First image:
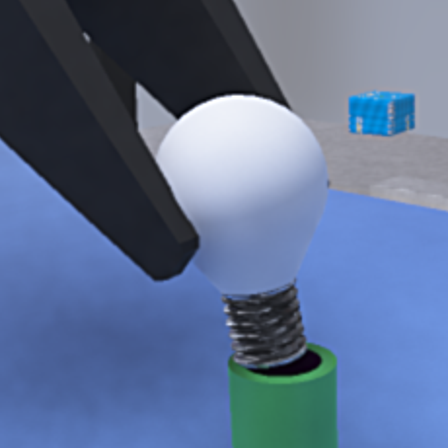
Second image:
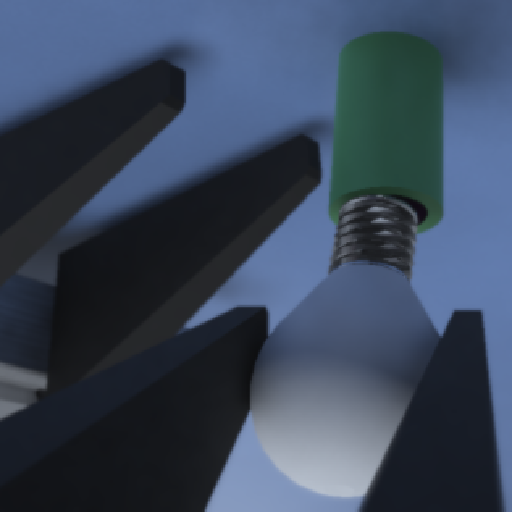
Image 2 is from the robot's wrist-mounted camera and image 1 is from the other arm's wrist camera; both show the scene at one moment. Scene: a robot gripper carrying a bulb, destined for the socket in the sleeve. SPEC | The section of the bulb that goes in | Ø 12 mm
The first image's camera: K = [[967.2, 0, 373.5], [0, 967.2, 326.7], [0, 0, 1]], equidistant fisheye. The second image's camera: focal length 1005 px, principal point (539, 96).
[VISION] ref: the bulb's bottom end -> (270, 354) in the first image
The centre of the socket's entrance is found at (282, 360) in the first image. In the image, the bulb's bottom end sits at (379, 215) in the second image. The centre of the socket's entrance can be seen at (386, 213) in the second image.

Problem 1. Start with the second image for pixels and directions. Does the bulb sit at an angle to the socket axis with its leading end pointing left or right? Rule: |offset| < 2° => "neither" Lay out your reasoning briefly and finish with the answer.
Leading end at (379, 215)
30 mm back along its center line: (350, 409)
If it were straight, that would be at (372, 419)
The difference has a component of 21.2 px left
At about 7.75 px/mm, that's 21.2 / 7.75 = 2.7 mm
Its tail end leans asin(2.7 / 30) = 5° that way, so its leading end points right
Answer: Right
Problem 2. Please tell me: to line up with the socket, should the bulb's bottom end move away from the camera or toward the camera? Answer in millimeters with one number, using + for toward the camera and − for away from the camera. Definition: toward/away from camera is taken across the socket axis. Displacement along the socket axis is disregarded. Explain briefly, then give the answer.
The second image: leading end at (379, 215), socket at (386, 213)
The first image: leading end at (270, 354), socket at (282, 360)
Let g be the gap along the axis, d the offset away from the second image's camera, and s the offset to the right in the second image
s ≈ -1.1 mm
In the second image it looks 0.2 mm out along the axis: 0.89 g + 0.45 d = 0.2
In the first image it looks 1.0 mm out along the axis: 0.92 g - 0.3 d + 0.26 s = 1.0
Solving: g = 0.9 mm, d = -1.4 mm
Answer: -1.4
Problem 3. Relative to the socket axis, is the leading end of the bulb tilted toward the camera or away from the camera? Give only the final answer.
Away
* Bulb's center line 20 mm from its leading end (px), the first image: (248, 231)
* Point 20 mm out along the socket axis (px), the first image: (279, 237)
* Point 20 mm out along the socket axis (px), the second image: (382, 342)
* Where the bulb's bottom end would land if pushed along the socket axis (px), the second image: (379, 209)
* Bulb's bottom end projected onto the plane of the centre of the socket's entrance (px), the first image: (271, 360)
